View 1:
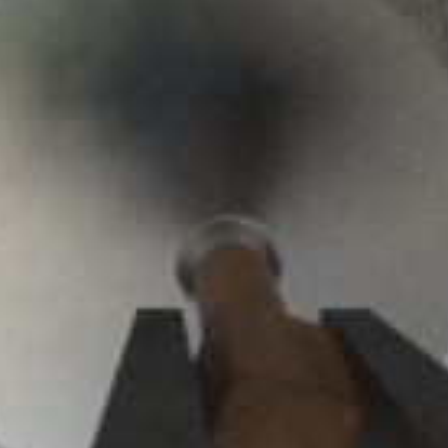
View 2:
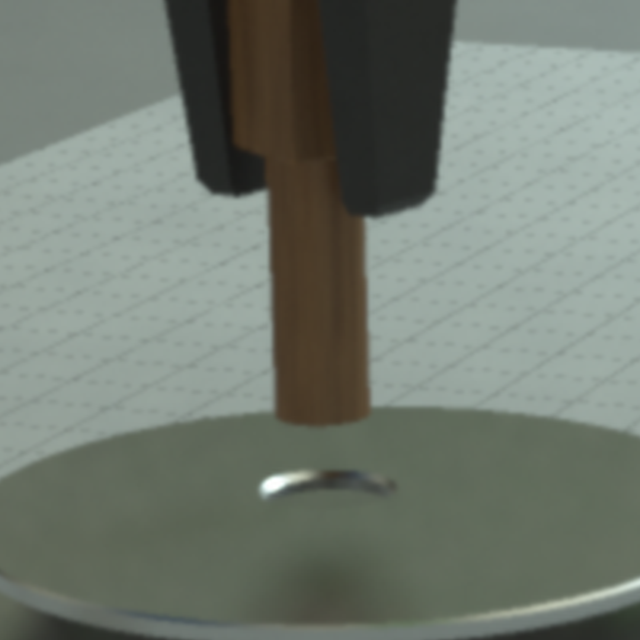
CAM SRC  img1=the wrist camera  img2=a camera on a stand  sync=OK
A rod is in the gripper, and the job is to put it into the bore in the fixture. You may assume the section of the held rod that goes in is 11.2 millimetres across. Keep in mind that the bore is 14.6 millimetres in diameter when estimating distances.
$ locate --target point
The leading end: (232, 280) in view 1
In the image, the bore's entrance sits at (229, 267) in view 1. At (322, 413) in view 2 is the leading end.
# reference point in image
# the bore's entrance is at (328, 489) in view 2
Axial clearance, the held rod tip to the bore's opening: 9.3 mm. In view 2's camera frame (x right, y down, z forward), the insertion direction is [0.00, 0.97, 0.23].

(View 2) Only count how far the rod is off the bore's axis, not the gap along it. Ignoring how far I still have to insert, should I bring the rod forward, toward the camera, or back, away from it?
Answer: I should bring it back.
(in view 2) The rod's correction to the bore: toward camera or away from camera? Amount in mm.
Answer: Away from camera, 1 mm.
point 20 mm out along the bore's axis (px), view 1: (239, 312)
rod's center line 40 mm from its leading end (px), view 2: (312, 73)
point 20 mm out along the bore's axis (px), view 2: (324, 322)
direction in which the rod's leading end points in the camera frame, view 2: [0.01, 0.97, 0.23]
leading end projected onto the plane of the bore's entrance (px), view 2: (324, 491)
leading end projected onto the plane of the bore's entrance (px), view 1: (227, 261)
